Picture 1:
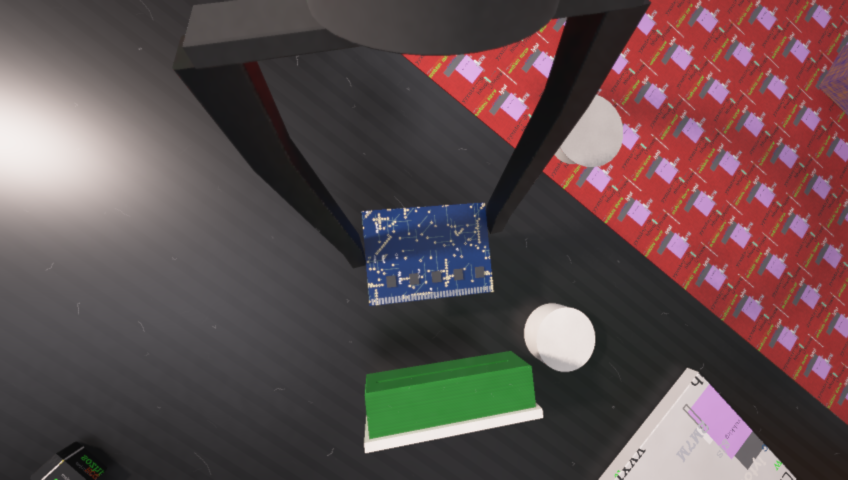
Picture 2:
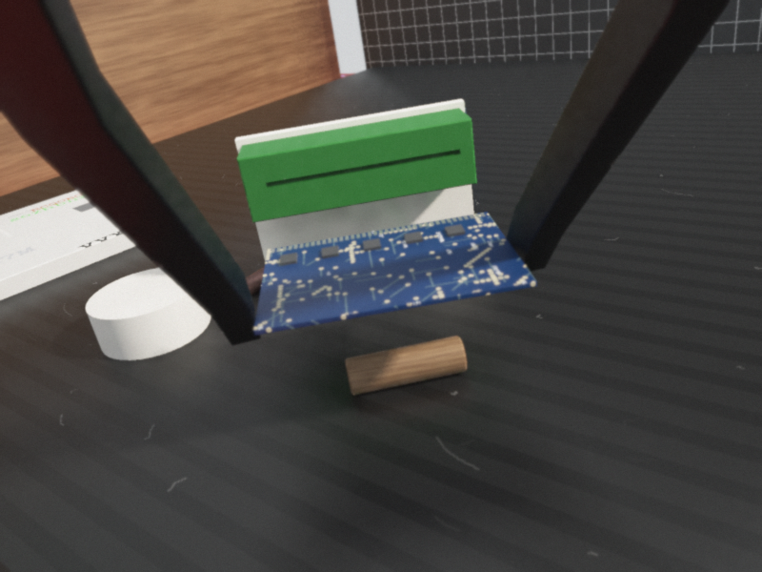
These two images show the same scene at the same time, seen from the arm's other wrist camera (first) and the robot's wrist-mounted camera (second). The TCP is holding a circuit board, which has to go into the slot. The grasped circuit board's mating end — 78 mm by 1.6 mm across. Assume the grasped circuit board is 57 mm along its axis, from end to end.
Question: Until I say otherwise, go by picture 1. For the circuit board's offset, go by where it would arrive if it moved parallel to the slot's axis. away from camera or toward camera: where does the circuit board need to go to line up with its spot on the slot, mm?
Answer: toward camera, 12 mm
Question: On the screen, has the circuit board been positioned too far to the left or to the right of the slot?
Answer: It has been positioned too far to the left.
